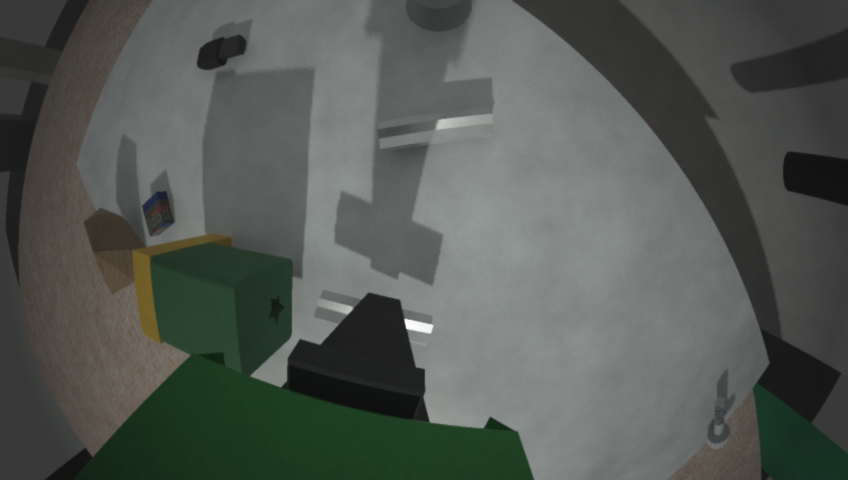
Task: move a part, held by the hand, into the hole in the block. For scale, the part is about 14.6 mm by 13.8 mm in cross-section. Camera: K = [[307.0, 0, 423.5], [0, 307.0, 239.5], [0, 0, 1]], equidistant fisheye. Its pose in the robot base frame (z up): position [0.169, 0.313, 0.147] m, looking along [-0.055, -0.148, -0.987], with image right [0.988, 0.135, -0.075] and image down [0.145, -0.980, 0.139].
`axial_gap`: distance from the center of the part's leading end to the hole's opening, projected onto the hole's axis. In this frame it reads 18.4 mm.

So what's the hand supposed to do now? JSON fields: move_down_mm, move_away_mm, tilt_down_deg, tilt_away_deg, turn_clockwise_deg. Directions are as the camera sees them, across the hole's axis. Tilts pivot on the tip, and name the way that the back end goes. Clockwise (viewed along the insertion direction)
{"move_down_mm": 5.6, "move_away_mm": -5.3, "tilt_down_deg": -3, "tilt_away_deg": -8, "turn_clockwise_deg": 5}
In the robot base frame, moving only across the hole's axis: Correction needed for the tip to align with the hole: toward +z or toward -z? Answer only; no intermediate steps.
+z
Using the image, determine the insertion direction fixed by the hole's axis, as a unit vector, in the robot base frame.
[-1.00, 0.00, 0.00]
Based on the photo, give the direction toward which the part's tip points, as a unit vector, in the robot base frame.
[-0.99, 0.11, 0.11]
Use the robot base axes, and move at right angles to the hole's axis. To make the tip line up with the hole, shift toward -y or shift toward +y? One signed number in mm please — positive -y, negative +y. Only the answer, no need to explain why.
2.8
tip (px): (319, 305)
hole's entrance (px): (276, 307)
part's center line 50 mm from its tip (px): (426, 330)
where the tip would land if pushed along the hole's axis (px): (284, 297)
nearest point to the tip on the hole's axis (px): (312, 316)
